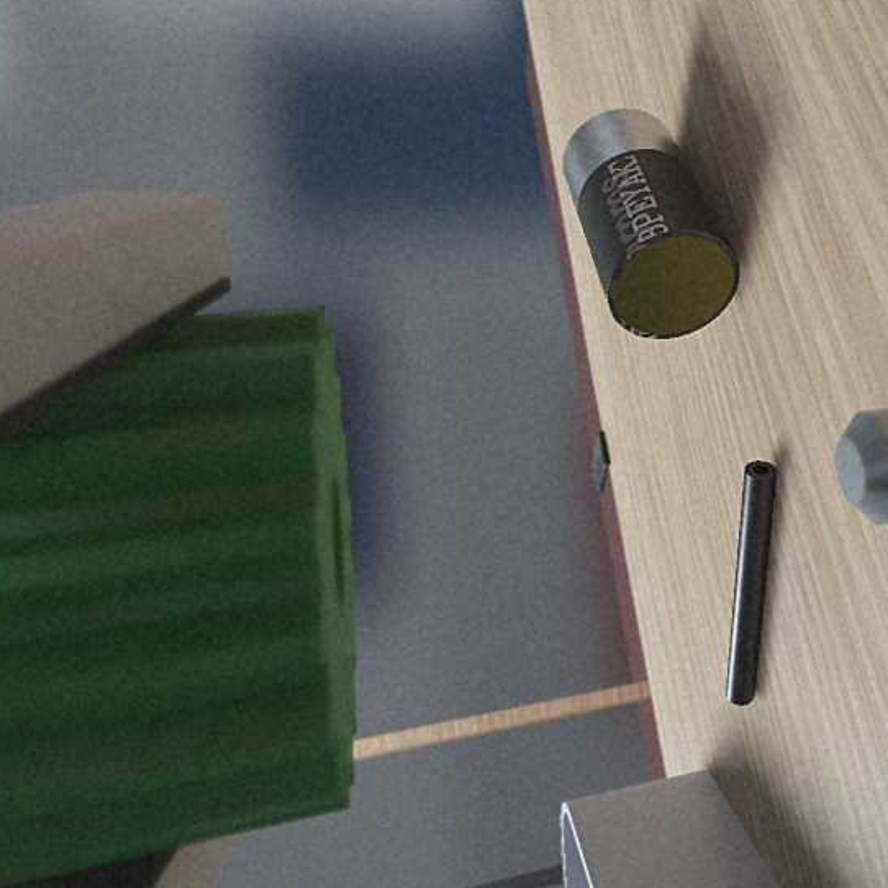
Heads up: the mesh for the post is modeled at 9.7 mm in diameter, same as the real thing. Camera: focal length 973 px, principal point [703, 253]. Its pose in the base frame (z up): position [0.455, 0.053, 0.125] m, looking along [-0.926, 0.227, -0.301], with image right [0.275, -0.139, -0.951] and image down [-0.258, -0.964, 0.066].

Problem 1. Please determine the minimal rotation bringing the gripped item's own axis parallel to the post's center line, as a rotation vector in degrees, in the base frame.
[0, 0, 0]
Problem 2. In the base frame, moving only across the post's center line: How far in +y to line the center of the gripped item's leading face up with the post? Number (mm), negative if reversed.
0
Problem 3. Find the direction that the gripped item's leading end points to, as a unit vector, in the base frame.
[0.00, 0.00, -1.00]
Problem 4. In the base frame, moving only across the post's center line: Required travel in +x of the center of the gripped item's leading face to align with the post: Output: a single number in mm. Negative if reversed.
3
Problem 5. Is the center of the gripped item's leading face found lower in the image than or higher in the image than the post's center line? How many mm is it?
0 mm
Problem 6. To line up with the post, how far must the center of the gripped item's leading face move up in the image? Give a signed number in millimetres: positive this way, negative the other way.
0
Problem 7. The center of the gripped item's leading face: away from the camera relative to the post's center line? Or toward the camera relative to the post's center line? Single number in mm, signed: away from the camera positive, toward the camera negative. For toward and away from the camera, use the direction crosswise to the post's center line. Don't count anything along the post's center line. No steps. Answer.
3
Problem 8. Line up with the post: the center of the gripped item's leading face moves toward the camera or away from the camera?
Toward
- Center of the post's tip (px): [849, 470]
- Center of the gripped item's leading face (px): [338, 541]
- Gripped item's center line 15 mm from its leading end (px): [113, 573]
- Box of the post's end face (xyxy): [835, 437, 864, 504]
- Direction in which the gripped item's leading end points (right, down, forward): [0.95, -0.07, 0.30]
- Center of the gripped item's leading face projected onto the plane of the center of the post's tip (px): [834, 468]
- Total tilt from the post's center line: 0 degrees
